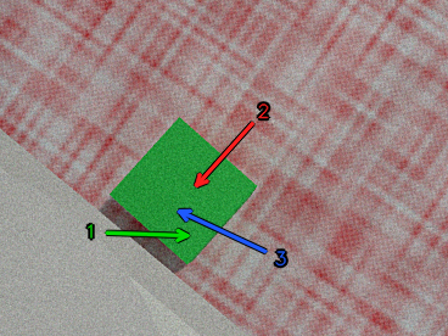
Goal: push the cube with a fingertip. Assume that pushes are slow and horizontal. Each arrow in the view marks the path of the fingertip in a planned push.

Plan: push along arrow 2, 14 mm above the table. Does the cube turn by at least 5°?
No.
